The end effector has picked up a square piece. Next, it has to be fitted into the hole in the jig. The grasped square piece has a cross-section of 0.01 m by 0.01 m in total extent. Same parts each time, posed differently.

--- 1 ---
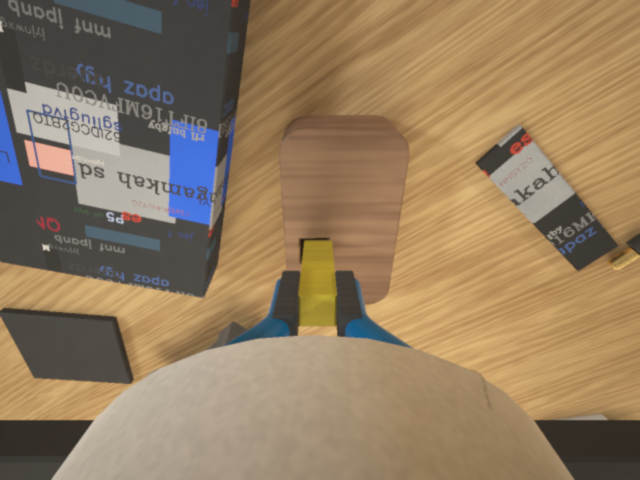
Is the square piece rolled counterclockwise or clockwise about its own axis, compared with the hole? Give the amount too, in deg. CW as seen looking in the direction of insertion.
0°

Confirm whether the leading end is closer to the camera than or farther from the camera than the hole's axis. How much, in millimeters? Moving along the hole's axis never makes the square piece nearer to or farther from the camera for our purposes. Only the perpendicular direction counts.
Closer, 0.1 mm

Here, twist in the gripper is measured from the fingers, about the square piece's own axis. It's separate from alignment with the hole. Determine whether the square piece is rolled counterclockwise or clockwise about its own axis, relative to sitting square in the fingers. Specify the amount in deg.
0°

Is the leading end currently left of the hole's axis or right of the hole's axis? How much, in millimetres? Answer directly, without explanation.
Right, 1.5 mm

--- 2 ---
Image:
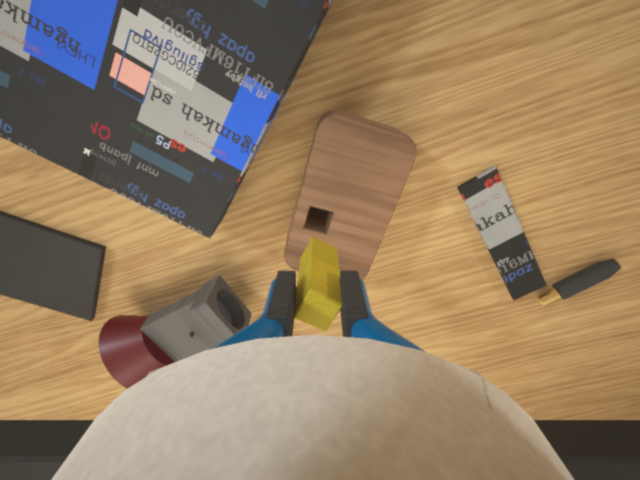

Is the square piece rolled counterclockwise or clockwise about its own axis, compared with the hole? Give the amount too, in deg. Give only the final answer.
Clockwise, 12°

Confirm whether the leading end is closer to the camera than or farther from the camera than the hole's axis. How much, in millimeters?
Farther, 1.6 mm

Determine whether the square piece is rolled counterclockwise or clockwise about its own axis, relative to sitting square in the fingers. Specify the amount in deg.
Clockwise, 28°

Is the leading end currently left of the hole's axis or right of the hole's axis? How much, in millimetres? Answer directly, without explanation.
Left, 0.1 mm

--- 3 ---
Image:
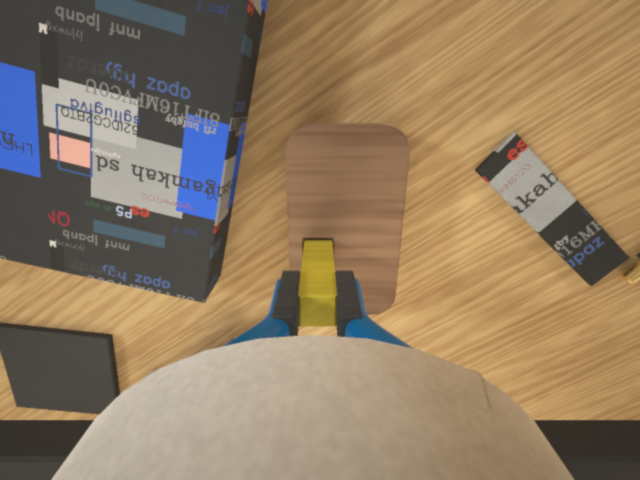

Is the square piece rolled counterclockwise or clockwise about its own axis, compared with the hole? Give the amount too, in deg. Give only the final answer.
0°

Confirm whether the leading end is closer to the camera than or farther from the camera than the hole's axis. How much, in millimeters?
0.0 mm

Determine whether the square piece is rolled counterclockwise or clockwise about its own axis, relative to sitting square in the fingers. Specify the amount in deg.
0°

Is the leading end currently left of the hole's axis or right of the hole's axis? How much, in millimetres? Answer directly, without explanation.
0.0 mm

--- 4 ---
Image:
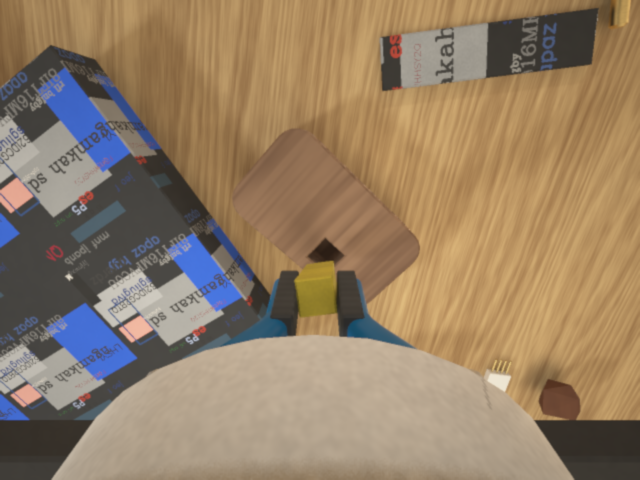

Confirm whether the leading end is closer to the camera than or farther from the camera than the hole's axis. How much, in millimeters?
Farther, 3.4 mm

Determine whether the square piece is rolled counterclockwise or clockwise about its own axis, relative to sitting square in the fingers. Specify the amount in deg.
Counterclockwise, 8°

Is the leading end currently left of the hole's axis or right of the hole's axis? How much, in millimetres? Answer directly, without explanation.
Left, 1.6 mm

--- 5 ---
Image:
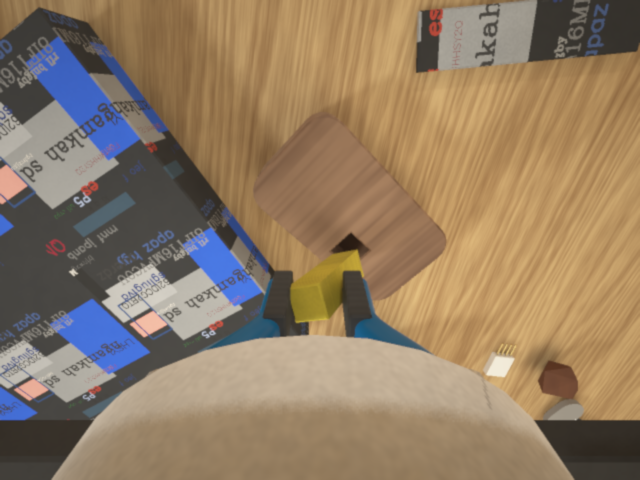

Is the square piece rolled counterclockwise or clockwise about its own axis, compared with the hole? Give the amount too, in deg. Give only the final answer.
Clockwise, 27°

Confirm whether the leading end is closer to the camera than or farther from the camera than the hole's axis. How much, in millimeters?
Farther, 1.1 mm

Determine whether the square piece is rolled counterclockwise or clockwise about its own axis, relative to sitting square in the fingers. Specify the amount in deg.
Counterclockwise, 16°

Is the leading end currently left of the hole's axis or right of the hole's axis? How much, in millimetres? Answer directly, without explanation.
Left, 2.1 mm

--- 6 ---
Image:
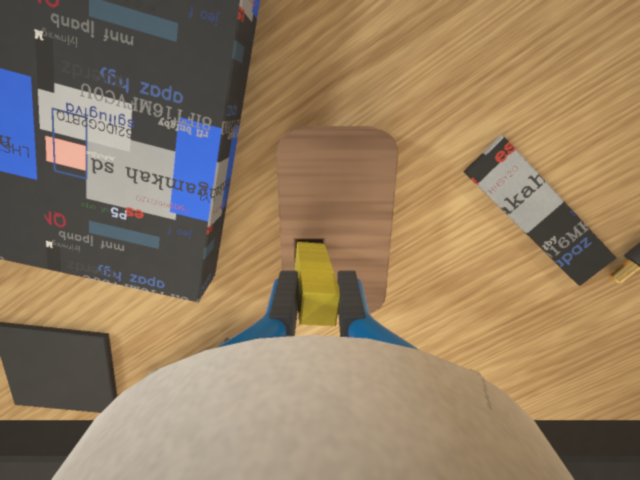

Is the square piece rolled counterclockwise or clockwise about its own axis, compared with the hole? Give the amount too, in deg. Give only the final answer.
Clockwise, 7°

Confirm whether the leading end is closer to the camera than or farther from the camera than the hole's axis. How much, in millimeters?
Closer, 0.2 mm

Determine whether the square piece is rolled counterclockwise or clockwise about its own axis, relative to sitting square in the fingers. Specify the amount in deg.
Clockwise, 7°

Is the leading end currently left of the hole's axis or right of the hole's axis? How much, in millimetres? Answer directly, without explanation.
0.0 mm

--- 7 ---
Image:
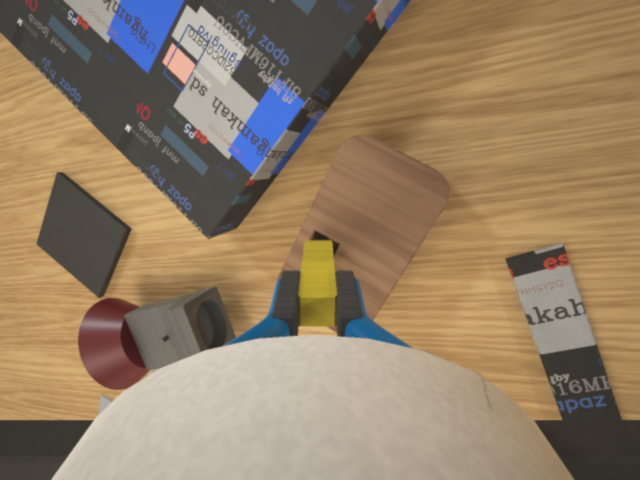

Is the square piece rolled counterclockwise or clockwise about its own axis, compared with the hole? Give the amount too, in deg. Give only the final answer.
Counterclockwise, 25°

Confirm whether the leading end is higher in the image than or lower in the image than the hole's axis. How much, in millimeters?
0.0 mm

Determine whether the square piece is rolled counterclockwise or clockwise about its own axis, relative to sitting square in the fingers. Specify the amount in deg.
0°

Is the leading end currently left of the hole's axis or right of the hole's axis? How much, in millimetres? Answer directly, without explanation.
Right, 0.2 mm

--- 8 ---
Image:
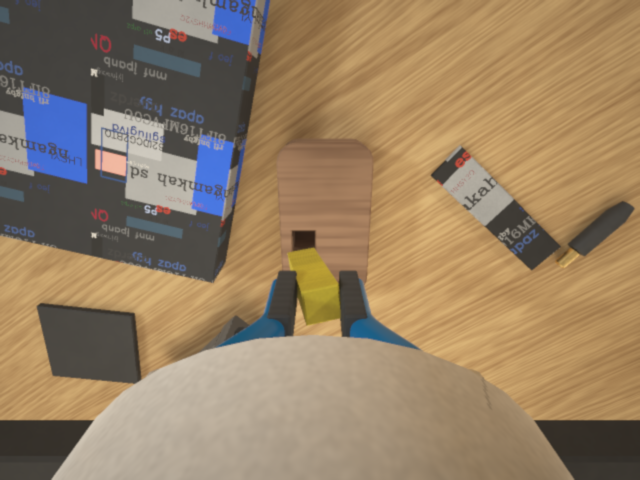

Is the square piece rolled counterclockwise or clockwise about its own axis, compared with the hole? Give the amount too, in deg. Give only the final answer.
Counterclockwise, 7°

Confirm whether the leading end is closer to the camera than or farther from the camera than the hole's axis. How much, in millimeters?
Closer, 4.5 mm

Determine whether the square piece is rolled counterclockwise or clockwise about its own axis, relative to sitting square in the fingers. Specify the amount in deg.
Counterclockwise, 8°

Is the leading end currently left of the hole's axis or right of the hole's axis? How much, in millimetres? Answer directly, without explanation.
Right, 0.4 mm
